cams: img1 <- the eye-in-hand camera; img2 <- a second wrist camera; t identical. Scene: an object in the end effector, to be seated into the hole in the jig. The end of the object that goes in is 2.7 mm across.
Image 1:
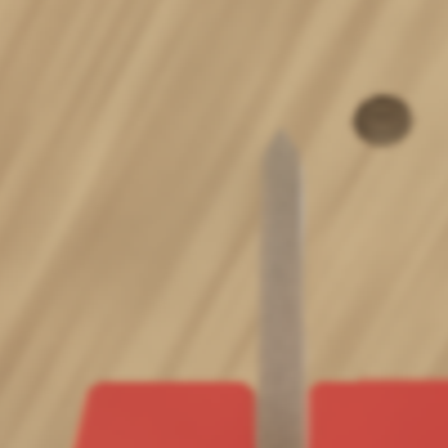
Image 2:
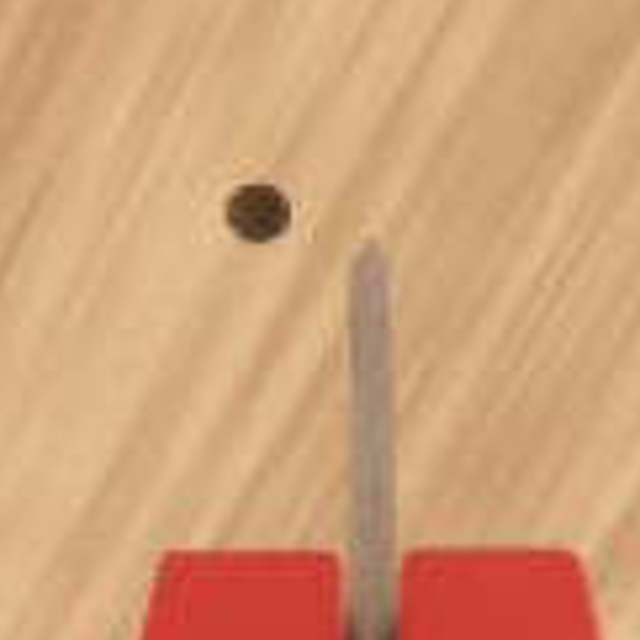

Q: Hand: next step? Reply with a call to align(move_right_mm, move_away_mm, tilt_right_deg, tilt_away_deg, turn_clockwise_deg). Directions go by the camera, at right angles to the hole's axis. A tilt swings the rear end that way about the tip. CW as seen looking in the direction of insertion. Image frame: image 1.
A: align(6.5, 0.8, 0, 0, 0)
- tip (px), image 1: [281, 129]
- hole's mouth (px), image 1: [382, 120]
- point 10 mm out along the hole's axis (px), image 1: [387, 201]
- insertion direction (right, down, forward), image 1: [-0.01, -0.50, 0.87]
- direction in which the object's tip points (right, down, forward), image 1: [-0.01, -0.50, 0.87]
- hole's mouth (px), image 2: [258, 213]
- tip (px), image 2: [369, 239]
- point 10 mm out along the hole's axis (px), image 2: [253, 299]
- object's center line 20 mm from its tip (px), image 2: [370, 424]
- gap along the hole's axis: 2.1 mm
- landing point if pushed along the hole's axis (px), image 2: [369, 221]
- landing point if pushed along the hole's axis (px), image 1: [281, 113]
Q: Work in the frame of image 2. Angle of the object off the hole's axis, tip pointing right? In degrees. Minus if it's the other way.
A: 0
